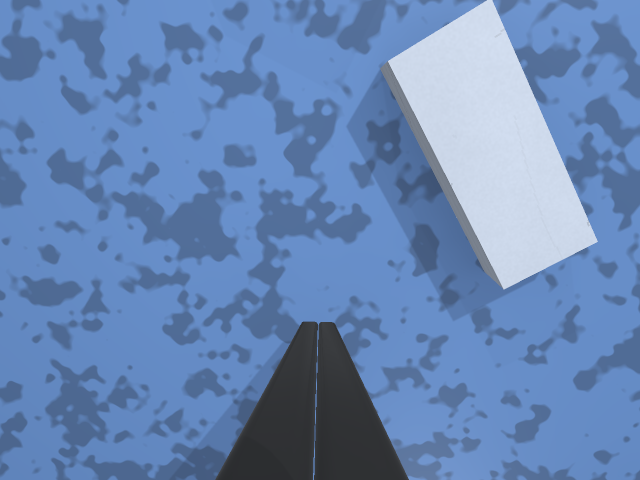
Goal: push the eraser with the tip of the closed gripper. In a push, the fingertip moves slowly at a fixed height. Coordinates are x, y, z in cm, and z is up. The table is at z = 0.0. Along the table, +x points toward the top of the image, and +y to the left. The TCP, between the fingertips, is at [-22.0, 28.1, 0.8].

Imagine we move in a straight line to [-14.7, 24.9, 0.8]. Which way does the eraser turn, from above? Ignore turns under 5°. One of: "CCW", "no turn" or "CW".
CW
